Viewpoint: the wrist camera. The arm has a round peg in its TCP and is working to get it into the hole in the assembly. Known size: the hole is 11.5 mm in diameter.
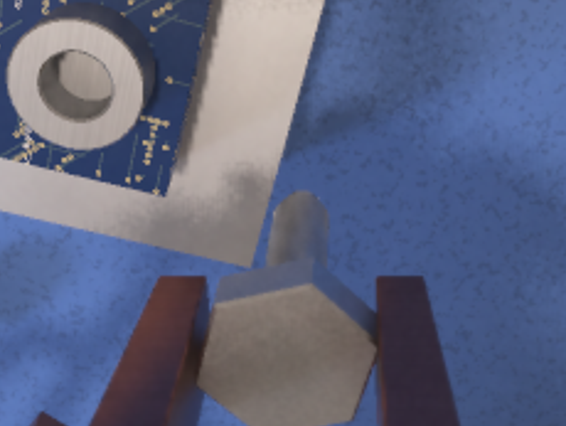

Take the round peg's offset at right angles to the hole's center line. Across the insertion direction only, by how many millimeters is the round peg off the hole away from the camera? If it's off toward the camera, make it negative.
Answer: +8.3 mm
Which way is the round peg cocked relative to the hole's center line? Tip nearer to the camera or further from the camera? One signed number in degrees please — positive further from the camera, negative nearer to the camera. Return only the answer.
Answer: -2
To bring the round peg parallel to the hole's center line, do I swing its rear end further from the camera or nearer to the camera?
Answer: nearer
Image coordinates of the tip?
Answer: x=302, y=205
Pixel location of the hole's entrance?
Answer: x=76, y=86
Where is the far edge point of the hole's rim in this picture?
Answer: x=68, y=118
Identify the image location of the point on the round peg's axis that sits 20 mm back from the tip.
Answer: x=296, y=261
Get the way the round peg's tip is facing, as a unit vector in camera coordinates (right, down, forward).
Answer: [0.00, -0.46, 0.89]
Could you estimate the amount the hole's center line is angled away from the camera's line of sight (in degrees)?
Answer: 22°
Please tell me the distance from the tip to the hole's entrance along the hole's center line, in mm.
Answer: 1.7 mm
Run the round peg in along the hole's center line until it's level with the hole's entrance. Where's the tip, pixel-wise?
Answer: x=302, y=201
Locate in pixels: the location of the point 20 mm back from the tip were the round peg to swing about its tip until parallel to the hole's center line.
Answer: x=303, y=259
